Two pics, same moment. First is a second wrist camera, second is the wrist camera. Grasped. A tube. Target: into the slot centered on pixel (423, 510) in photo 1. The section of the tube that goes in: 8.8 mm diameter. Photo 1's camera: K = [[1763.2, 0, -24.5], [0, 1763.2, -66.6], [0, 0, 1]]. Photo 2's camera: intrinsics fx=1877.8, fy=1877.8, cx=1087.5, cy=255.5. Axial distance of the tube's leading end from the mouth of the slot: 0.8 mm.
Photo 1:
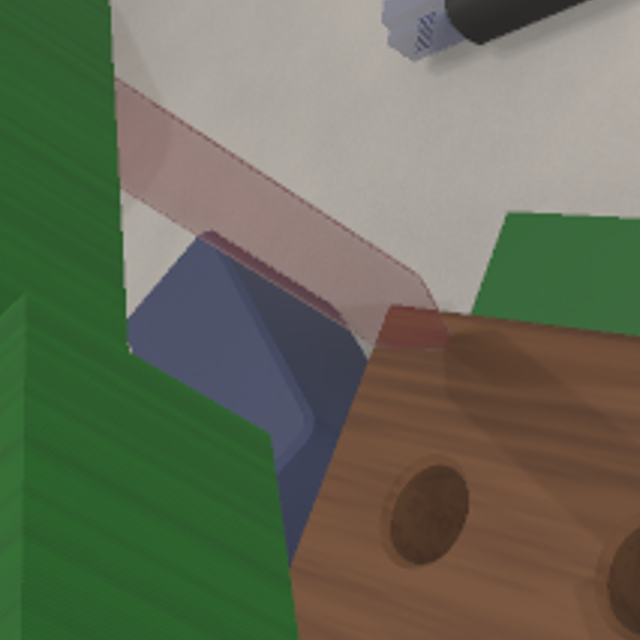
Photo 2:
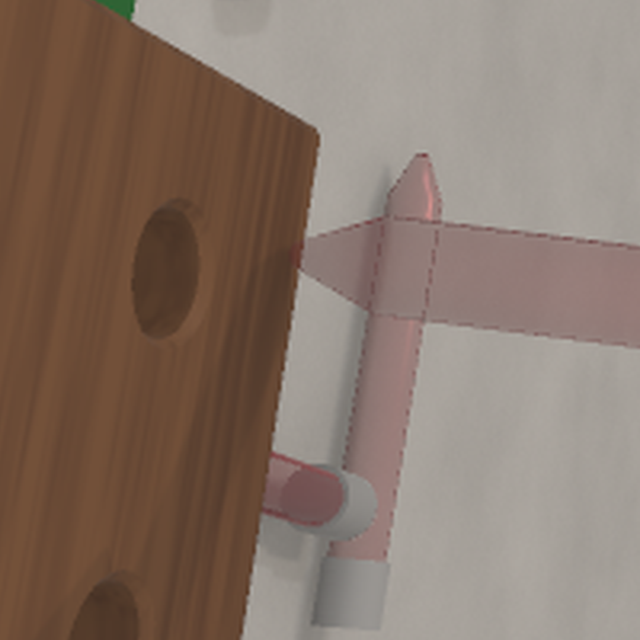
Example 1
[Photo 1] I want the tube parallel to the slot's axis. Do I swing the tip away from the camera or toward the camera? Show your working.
Tip at x=443, y=340
30 mm back along its center line: x=245, y=213
If it were straight, that would be at x=237, y=209
The difference has a component of 8.9 px toward the camera
At about 5.45 px/mm, that's 8.9 / 5.45 = 1.6 mm
Its back end leans asin(1.6 / 30) = 3° that way, so its tip points away from the camera
Answer: toward

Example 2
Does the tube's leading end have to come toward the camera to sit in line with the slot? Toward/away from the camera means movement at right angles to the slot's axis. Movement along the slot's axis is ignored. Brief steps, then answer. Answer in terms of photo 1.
Photo 1: tip at x=443, y=340, slot at x=423, y=510
Photo 2: tip at x=295, y=254, slot at x=174, y=273
Let g be the gap along the axis, d the offset away from photo 1's camera, and s the offset downward in photo 1
s ≈ -16.1 mm
In photo 1 it looks 5.9 mm out along the axis: 0.75 g + 0.66 d + 0.04 s = 5.9
In photo 2 it looks -2.5 mm across the axis (down is positive): -0.93 d - 0.36 s = -2.5
Solving: g = 0.9 mm, d = 8.9 mm
Answer: yes

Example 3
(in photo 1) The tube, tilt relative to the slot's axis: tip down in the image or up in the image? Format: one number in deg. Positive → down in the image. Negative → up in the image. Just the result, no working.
0

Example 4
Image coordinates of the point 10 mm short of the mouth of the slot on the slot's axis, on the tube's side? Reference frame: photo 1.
x=353, y=469

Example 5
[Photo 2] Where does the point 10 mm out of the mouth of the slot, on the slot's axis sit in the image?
x=299, y=282

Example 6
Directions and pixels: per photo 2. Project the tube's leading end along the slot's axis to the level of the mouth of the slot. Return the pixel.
x=287, y=253

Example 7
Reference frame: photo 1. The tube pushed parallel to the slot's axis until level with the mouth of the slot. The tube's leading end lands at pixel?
x=448, y=343

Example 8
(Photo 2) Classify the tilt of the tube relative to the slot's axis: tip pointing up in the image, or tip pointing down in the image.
up

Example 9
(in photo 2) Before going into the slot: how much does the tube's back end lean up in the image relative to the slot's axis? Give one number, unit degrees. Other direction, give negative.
-3

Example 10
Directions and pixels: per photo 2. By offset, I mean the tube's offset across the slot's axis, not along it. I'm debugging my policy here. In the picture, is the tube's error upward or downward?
Upward
